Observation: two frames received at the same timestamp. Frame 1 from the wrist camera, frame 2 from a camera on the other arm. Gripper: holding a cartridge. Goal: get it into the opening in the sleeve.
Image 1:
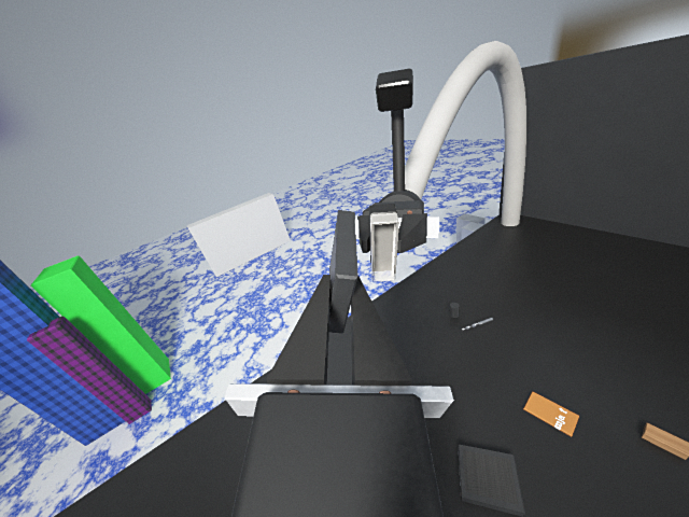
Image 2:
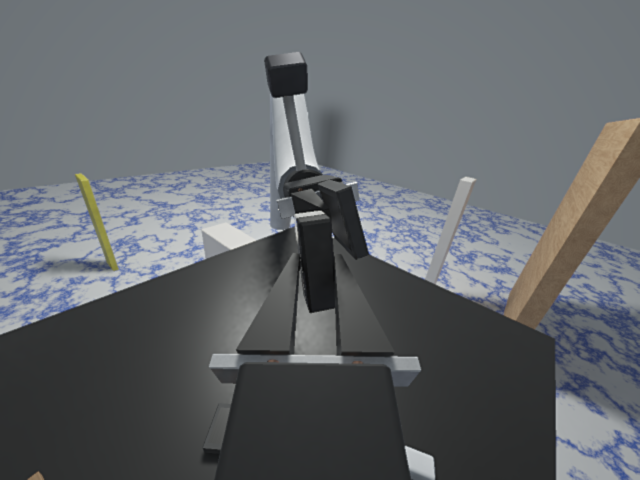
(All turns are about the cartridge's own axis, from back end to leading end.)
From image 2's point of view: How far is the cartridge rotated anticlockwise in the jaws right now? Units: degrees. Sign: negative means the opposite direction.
+7
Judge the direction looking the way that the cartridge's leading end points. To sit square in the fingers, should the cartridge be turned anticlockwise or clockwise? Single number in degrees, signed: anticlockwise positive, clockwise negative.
+7
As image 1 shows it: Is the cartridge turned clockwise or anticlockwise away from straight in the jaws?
Clockwise
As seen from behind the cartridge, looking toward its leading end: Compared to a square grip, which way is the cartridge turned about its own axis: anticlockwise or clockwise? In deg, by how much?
Clockwise, 7 degrees
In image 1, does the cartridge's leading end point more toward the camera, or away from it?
Away
